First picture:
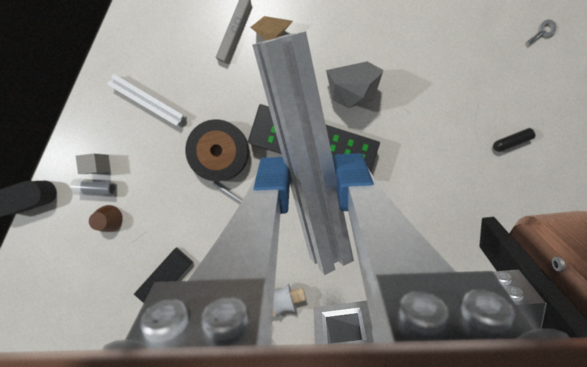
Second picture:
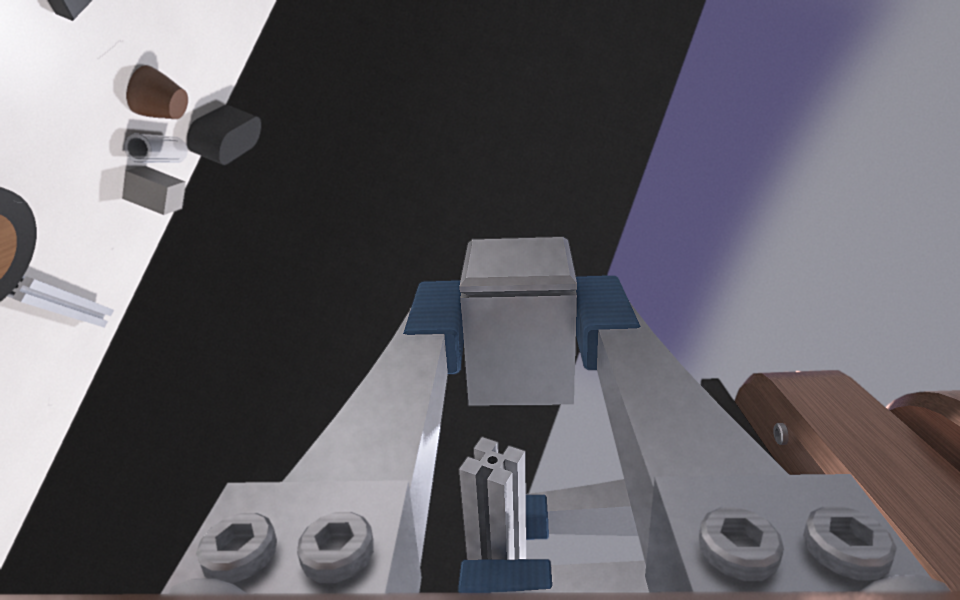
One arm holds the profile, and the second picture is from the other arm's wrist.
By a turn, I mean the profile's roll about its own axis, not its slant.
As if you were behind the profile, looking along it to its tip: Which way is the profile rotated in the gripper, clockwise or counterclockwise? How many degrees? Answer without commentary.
Counterclockwise, 24 deg

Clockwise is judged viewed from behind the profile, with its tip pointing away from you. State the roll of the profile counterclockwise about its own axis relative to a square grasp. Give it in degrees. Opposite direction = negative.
24

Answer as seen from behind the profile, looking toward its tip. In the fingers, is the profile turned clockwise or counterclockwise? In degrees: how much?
Counterclockwise, 24 deg

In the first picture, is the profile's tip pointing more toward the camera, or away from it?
Away
